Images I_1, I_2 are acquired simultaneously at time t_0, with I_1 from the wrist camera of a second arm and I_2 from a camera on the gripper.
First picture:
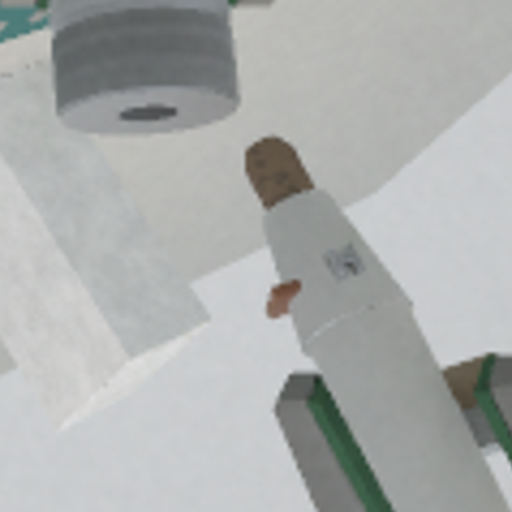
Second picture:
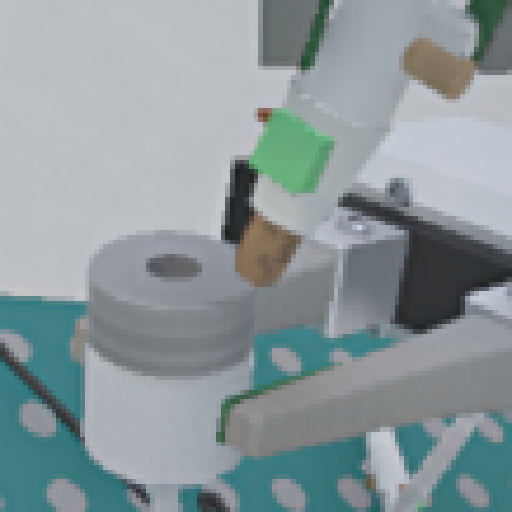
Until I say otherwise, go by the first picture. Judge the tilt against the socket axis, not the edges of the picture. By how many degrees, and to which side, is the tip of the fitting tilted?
18° to the left

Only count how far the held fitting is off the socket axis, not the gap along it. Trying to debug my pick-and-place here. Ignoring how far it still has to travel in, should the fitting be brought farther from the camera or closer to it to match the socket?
Closer

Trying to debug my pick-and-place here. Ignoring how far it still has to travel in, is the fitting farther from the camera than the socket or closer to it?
Farther

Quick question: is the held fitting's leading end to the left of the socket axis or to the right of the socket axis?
Right

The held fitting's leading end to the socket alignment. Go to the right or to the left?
Left

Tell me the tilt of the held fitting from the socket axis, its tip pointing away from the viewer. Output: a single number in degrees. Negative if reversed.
13

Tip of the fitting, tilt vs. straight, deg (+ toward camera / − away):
-13°
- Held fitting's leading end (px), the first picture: [263, 147]
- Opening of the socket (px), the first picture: [148, 114]
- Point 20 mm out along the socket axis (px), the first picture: [165, 300]
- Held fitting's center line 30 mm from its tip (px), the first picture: [398, 407]
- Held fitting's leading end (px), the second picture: [252, 276]
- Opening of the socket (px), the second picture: [173, 266]
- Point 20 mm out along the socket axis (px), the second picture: [181, 103]
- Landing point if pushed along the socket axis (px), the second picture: [250, 307]
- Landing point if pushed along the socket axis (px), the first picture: [258, 113]

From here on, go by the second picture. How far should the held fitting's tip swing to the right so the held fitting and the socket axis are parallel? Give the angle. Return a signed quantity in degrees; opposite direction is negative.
22

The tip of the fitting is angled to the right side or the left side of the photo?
It is angled to the left side.
